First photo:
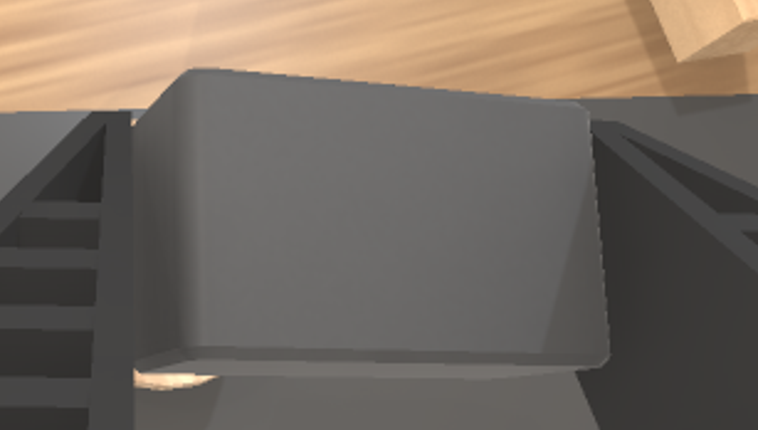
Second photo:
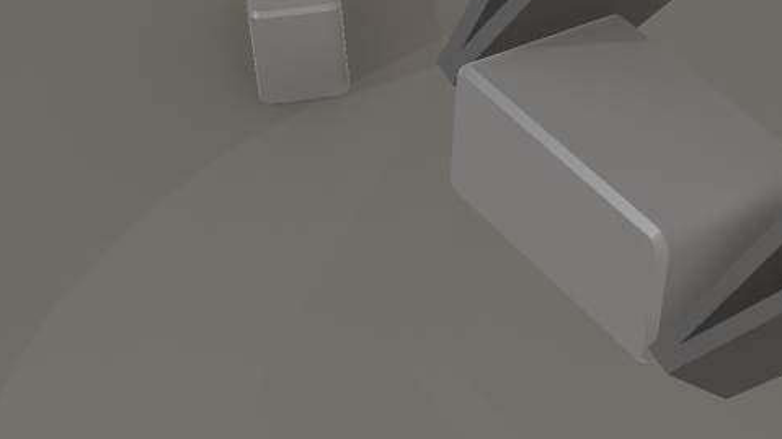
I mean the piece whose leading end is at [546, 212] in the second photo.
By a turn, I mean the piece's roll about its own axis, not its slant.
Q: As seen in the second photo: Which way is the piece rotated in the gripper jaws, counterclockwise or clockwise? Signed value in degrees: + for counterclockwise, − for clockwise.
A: 15
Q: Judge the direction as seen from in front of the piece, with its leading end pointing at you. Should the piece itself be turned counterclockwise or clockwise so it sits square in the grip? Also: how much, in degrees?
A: clockwise, 15°
